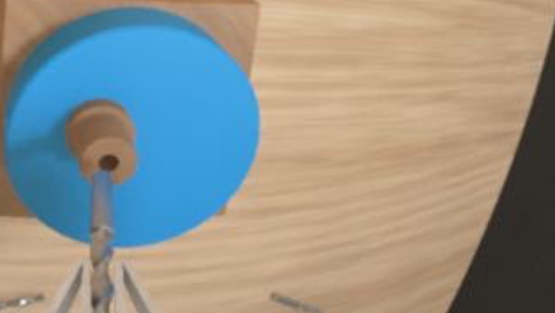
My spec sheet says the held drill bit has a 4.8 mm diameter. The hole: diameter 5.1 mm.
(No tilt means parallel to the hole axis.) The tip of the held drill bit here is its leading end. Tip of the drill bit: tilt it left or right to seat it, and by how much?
Left by 7°
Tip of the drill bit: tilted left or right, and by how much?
Right by 7°
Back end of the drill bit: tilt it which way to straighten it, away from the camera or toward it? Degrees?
Away from the camera, 3°
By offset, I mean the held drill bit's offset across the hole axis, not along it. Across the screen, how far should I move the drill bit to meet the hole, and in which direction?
2.5 mm to the right
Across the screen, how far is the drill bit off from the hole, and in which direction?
2.5 mm to the left
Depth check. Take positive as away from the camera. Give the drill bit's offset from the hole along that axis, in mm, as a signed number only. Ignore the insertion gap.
-1.9
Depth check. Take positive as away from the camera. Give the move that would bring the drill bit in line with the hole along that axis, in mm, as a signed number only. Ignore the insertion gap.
+1.9
